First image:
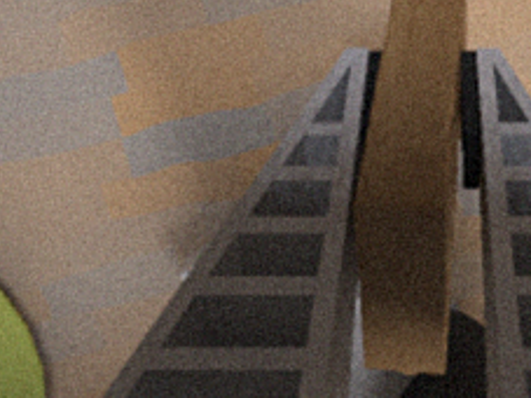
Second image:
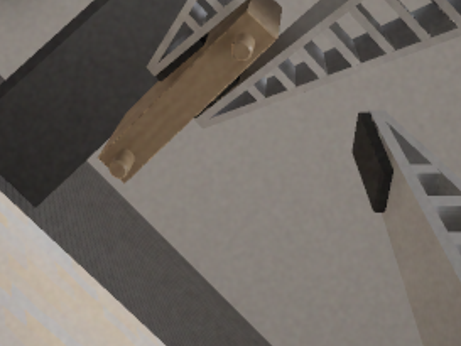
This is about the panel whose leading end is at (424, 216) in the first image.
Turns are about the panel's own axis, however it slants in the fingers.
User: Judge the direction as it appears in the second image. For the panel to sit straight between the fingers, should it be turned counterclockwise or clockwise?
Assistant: clockwise
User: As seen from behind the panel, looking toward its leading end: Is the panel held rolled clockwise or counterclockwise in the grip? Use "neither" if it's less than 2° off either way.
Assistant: clockwise
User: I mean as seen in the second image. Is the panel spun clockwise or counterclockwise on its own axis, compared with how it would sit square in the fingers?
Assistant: counterclockwise
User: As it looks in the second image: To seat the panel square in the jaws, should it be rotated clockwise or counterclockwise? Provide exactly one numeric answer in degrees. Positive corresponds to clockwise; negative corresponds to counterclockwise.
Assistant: +4.2
